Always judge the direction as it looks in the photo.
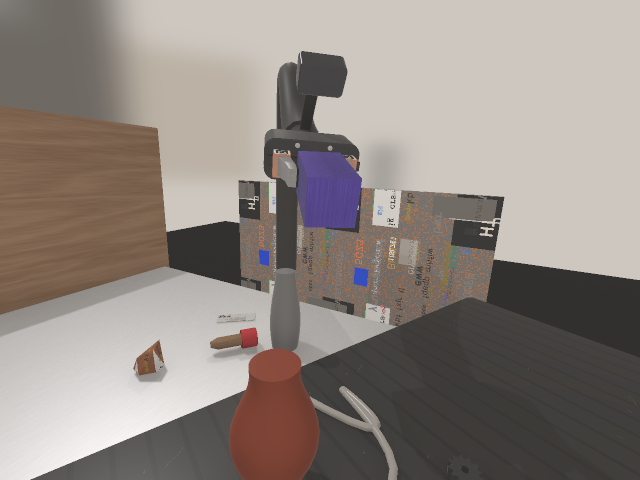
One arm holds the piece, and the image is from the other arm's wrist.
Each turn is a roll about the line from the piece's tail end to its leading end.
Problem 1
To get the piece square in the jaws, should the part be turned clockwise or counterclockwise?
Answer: clockwise
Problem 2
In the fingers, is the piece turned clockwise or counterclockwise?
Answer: counterclockwise
